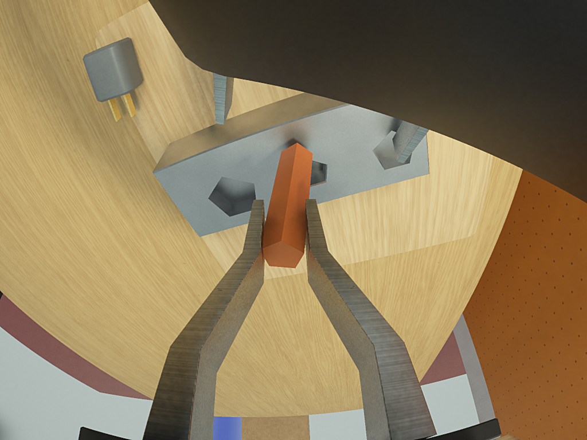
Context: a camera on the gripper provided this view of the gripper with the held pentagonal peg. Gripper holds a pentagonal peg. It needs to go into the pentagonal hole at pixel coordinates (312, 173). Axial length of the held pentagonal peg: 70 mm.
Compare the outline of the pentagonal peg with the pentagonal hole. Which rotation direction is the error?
Clockwise
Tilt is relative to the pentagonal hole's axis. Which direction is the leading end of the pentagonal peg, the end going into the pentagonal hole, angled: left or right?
right
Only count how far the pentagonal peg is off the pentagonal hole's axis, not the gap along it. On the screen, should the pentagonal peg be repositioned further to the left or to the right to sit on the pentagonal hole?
It should be repositioned further to the right.
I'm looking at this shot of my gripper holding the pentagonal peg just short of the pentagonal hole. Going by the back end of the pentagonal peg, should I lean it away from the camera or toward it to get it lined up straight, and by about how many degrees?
Toward the camera, 1.8°
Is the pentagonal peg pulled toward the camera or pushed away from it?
pulled
